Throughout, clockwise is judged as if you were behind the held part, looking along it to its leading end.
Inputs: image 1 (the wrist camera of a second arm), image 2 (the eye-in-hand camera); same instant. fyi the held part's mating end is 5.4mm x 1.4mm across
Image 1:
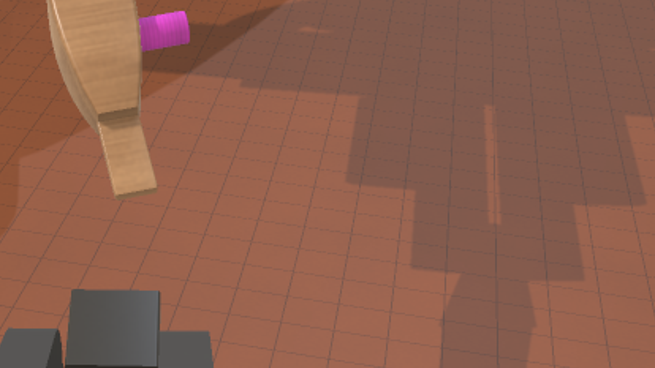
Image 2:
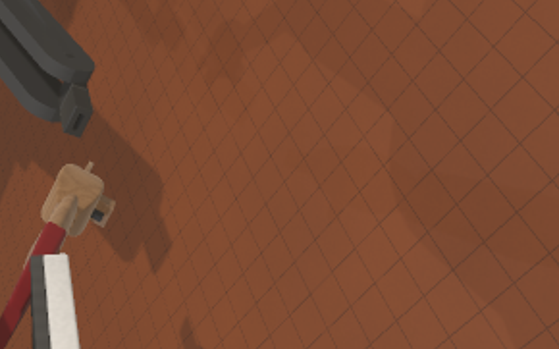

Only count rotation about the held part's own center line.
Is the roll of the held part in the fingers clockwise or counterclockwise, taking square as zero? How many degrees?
clockwise, 28 deg

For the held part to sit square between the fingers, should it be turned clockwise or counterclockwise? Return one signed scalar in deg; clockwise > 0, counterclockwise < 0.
-28

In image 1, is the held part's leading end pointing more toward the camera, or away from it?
toward
